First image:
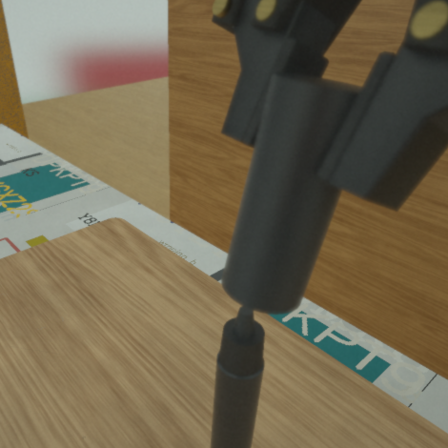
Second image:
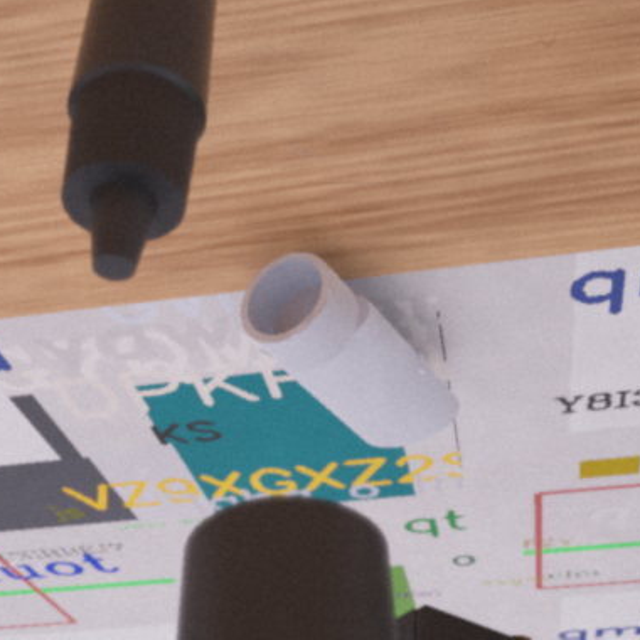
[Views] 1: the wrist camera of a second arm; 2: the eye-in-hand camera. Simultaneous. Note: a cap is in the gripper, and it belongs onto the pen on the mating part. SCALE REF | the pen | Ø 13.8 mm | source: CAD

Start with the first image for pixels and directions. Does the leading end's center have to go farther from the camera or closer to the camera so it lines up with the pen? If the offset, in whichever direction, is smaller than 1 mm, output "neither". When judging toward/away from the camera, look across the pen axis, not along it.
farther
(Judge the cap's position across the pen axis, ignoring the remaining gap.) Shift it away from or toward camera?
Away
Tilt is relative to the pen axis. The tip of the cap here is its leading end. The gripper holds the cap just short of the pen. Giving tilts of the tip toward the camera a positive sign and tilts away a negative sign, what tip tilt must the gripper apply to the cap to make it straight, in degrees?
-7°
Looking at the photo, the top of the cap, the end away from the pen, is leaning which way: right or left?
right
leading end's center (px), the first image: (260,290)
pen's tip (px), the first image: (246,310)
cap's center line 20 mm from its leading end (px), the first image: (285,208)
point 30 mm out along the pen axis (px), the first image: (256,219)
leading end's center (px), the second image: (286,553)
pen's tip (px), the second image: (113,268)
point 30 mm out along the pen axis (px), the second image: (64,593)
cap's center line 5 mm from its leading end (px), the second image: (286,607)
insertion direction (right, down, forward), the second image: [-0.01, -0.76, 0.65]
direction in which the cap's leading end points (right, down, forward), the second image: [-0.02, -0.63, 0.78]
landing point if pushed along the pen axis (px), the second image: (287,332)
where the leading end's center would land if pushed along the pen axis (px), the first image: (250,361)
